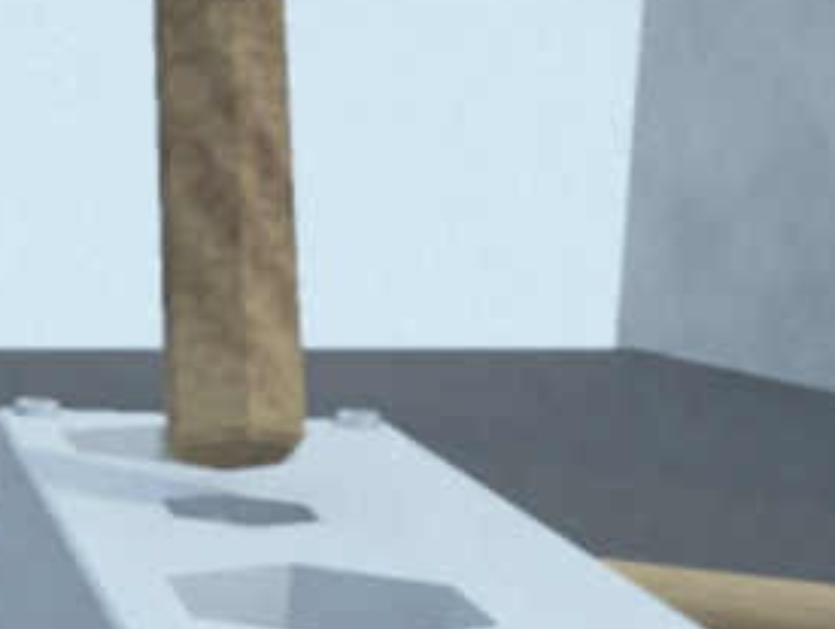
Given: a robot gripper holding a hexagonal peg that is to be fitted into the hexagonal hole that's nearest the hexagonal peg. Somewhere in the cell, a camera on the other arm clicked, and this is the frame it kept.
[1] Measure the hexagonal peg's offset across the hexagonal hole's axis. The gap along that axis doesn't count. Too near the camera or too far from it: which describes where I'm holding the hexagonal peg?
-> Too far from it.

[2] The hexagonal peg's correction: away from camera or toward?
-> Toward the camera.

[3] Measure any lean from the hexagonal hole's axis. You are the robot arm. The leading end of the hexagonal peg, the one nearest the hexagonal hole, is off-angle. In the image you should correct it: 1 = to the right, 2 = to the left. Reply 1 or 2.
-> 2

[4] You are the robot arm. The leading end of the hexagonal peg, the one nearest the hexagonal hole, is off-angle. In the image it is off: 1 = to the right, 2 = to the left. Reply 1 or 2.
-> 1

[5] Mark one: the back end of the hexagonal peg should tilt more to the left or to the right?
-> right

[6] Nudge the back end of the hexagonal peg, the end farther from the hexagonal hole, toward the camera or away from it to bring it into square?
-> Toward the camera

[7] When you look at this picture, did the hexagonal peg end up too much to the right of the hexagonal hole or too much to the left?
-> left

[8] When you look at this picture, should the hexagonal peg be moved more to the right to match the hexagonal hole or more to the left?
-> right
